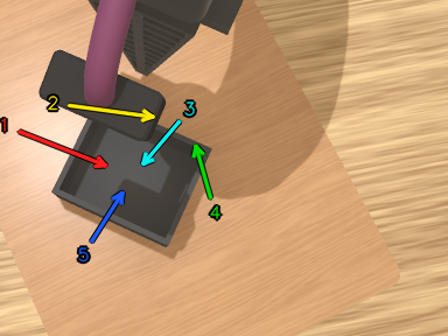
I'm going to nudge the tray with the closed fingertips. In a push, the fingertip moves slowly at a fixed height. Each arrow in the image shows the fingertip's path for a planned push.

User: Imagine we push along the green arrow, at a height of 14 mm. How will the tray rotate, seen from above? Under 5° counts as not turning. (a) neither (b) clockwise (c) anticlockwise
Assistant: c
